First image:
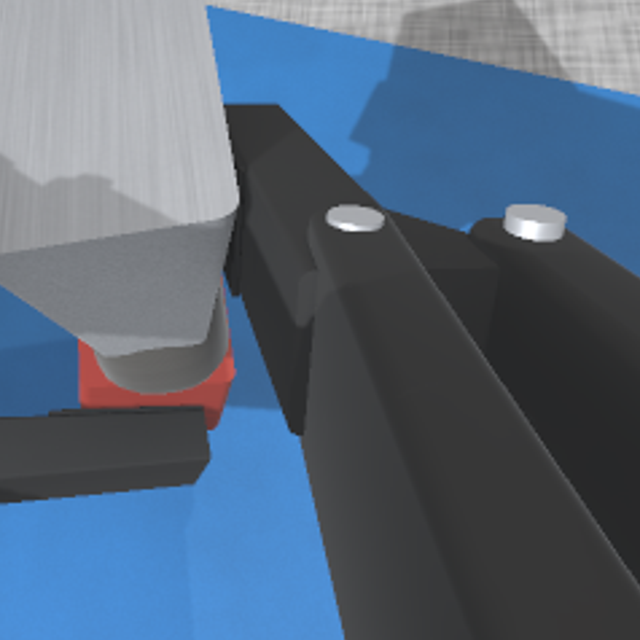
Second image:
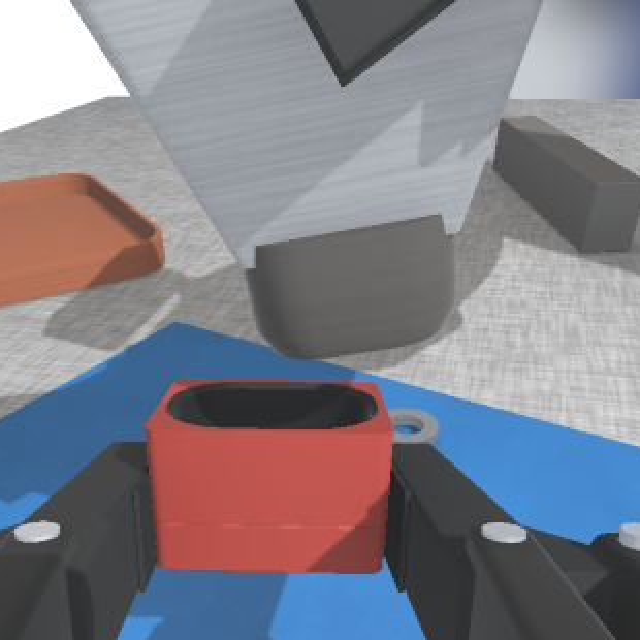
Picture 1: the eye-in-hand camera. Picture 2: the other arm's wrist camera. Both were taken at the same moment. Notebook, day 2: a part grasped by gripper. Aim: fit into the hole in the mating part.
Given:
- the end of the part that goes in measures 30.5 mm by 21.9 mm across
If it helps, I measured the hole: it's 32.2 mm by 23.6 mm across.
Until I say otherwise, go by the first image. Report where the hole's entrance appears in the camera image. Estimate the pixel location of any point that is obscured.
(151, 294)
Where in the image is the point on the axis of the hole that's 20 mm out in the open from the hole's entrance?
(157, 237)
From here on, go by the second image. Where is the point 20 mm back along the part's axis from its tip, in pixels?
(340, 190)
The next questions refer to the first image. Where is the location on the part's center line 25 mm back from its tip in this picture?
(135, 227)
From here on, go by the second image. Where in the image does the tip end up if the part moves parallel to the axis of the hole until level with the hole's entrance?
(352, 403)
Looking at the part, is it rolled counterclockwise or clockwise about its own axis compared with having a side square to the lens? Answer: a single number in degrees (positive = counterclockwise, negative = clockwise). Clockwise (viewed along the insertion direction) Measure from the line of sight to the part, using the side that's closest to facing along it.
1.4
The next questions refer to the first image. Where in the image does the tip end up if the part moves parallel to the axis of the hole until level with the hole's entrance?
(159, 357)
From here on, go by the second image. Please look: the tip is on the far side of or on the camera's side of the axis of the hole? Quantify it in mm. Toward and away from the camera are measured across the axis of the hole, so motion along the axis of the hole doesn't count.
0.8 mm to the far side
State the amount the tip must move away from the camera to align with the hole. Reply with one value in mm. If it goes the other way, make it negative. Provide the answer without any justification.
-0.8
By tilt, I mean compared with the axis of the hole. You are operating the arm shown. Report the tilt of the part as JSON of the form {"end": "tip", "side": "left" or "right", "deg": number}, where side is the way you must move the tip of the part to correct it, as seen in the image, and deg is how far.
{"end": "tip", "side": "left", "deg": 9.6}
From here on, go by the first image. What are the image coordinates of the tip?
(163, 325)
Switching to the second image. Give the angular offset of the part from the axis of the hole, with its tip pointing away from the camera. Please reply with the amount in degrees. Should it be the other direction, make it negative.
13.0
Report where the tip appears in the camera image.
(356, 326)
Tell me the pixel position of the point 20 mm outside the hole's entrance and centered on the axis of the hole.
(272, 274)
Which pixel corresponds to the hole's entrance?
(272, 403)
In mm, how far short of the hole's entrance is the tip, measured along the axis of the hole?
12.5 mm
